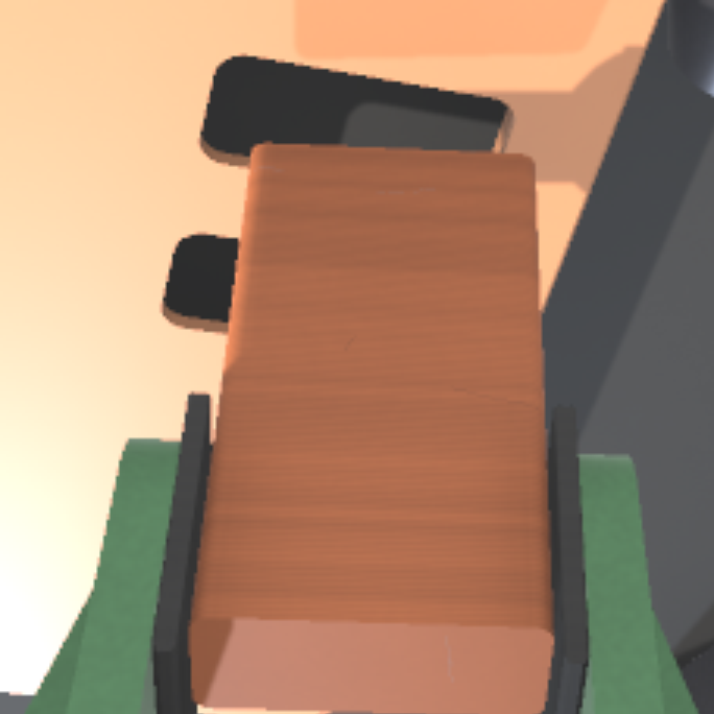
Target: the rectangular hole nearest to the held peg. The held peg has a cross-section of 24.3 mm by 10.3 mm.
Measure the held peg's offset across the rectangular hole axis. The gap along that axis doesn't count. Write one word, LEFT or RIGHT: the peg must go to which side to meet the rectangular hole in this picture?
LEFT
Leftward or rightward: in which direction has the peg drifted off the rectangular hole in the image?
Rightward
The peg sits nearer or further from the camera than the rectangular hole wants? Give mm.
Further, 1 mm.
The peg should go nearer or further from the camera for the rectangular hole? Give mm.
Nearer, 1 mm.
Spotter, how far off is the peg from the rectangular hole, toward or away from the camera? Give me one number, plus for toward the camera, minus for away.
-1 mm
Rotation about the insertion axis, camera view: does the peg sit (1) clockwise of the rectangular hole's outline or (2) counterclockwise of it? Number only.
2
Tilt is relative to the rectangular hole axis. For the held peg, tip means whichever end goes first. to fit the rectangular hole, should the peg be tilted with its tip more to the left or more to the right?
left
